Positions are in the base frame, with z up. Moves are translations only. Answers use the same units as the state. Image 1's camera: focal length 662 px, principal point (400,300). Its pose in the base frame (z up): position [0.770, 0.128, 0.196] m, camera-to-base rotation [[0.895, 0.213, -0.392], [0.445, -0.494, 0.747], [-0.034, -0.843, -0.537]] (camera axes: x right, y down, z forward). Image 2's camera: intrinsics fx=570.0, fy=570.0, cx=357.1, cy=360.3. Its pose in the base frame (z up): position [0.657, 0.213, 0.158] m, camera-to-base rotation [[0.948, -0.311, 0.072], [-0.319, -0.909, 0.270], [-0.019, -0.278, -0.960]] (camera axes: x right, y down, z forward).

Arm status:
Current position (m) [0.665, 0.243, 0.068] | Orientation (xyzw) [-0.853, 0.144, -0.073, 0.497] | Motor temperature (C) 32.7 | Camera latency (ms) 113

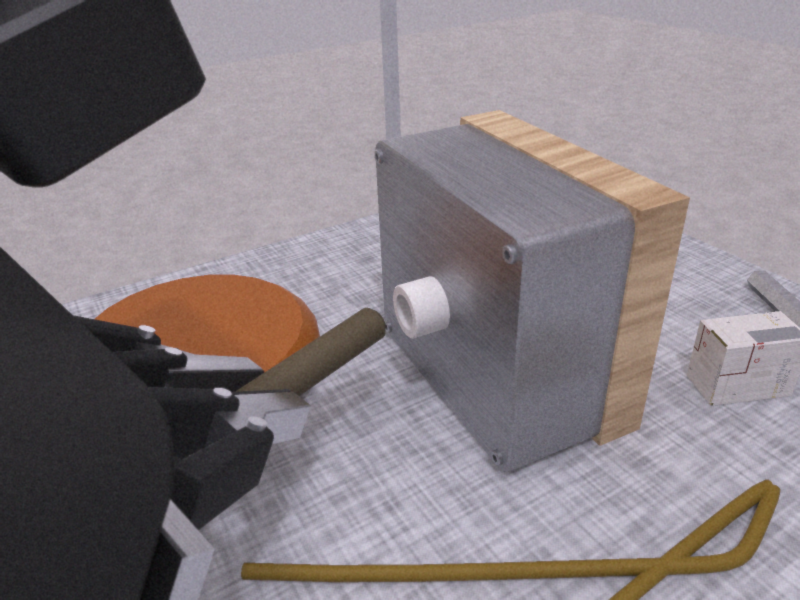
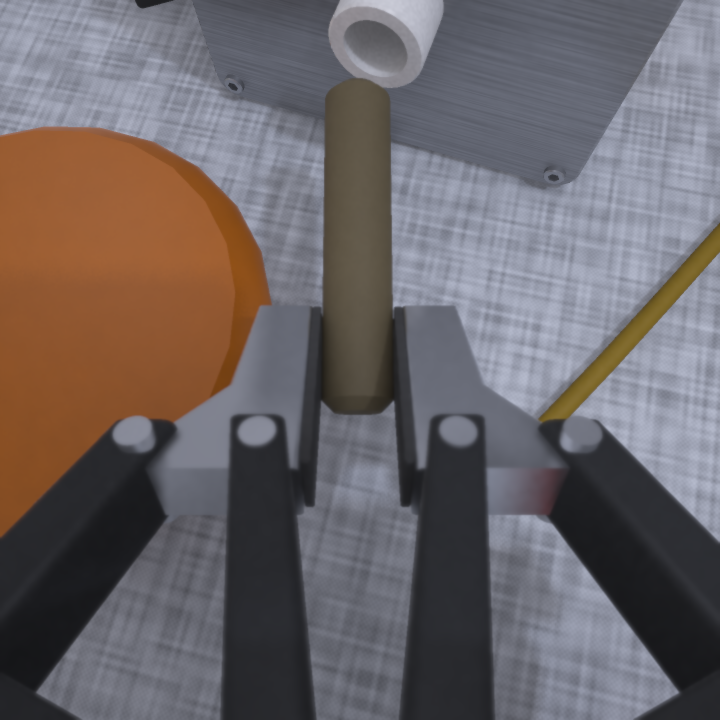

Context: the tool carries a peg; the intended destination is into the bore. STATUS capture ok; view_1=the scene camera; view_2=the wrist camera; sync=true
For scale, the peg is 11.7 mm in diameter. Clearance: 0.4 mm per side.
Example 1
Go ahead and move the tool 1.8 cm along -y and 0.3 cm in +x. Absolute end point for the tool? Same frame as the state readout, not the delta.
[0.668, 0.225, 0.068]

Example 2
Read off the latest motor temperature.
32.7 C
